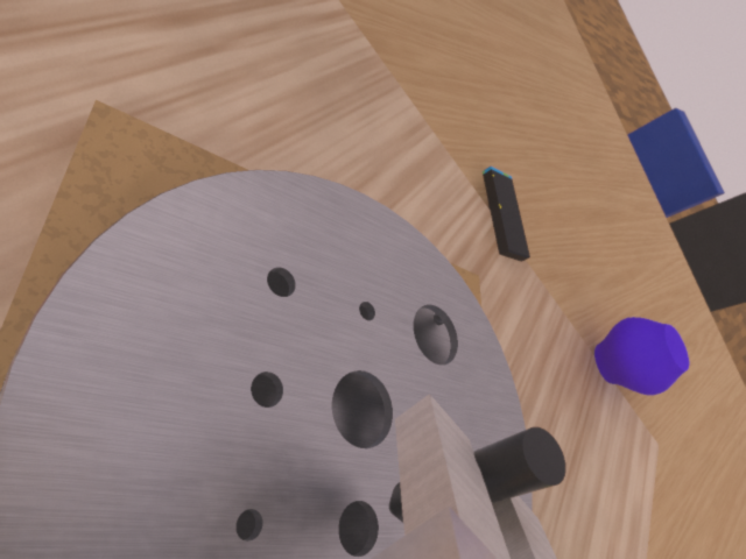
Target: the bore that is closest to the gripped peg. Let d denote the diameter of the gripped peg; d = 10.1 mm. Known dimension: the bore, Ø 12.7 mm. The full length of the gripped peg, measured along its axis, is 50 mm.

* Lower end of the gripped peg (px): (396,506)
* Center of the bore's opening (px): (359,528)
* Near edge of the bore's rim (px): (338,528)
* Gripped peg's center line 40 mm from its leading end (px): (507,468)
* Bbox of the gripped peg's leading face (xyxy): [388, 497, 403, 516]
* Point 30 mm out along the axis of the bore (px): (444,531)
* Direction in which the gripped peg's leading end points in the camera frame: [-0.49, 0.52, 0.70]
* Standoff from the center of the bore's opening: 9.7 mm
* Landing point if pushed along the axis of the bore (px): (372,507)
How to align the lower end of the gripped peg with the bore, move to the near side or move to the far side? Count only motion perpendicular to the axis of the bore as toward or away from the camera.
Near side
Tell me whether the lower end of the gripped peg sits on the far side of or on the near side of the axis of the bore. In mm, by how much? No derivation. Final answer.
Far side, 4.1 mm
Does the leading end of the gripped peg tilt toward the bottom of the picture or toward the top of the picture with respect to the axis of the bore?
Down
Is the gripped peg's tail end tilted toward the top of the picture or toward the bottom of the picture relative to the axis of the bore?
Up
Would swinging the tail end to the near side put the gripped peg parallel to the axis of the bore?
No
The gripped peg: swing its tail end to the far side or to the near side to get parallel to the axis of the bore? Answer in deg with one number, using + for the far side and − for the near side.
+8
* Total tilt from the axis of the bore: 12 deg
